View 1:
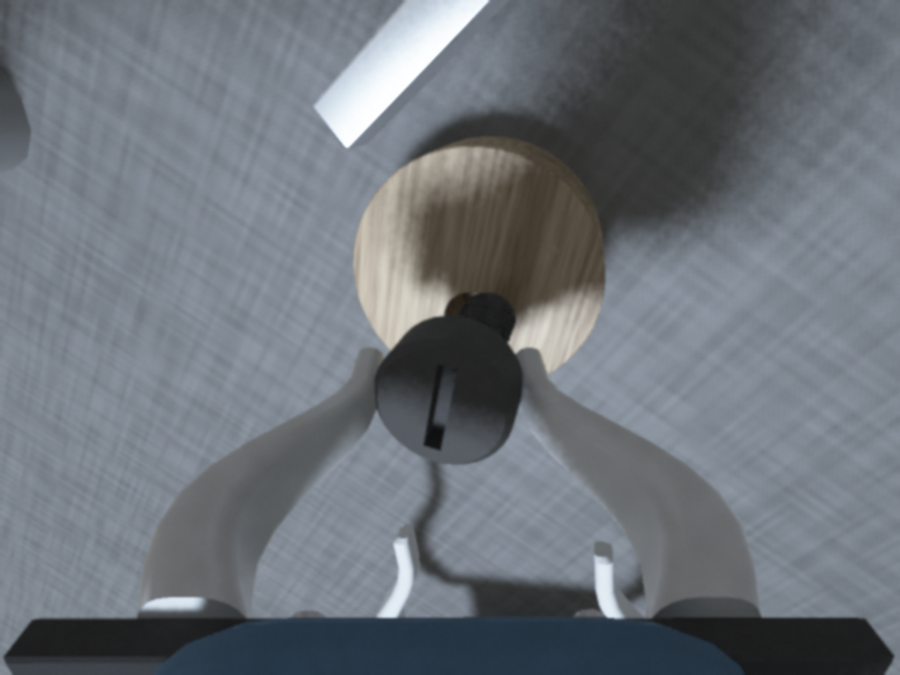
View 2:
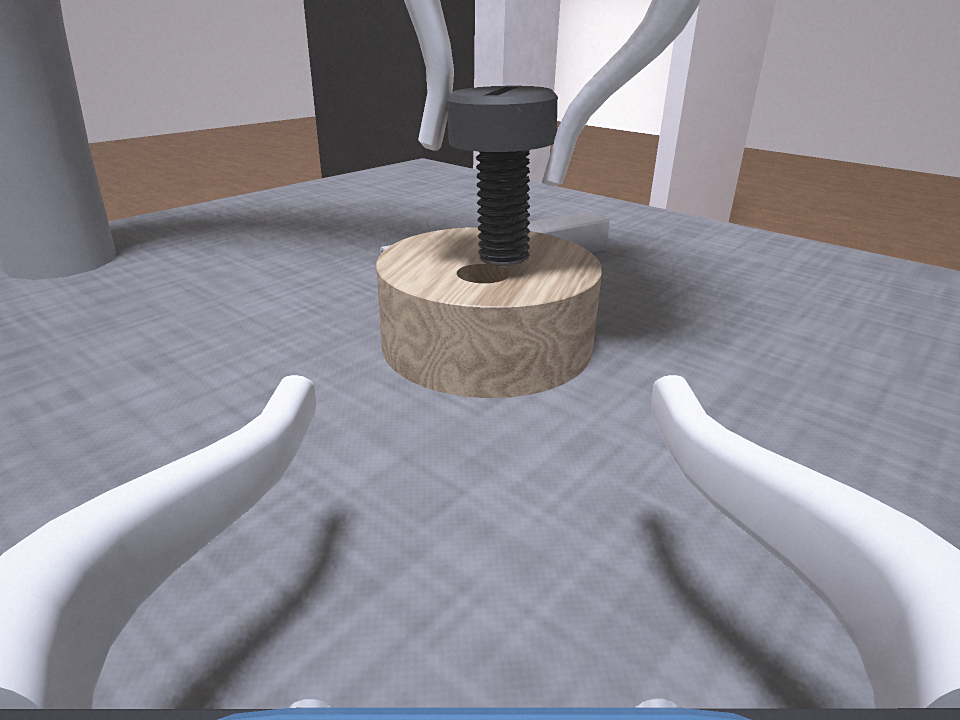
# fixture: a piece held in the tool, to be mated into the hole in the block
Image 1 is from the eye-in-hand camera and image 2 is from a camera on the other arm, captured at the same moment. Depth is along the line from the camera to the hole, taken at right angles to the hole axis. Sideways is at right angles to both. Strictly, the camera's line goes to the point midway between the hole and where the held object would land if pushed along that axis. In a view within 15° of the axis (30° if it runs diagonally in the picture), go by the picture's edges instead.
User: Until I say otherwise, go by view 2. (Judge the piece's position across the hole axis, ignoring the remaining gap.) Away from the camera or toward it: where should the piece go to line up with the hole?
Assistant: Toward it

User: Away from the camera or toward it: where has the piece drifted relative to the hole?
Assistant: Away from it

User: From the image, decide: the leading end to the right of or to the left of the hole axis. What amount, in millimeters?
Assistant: right, 7.9 mm

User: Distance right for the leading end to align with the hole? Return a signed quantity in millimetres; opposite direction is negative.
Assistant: -7.9
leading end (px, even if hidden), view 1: (488, 317)
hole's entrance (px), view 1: (470, 318)
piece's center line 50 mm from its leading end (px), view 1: (449, 389)
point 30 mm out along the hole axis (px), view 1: (452, 355)
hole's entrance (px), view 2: (483, 273)
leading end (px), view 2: (504, 257)
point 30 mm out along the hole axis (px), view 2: (484, 195)
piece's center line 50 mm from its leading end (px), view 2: (502, 120)
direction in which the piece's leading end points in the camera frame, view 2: [0.03, 0.87, 0.49]
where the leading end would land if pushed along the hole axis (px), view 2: (503, 271)
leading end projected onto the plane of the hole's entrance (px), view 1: (491, 311)
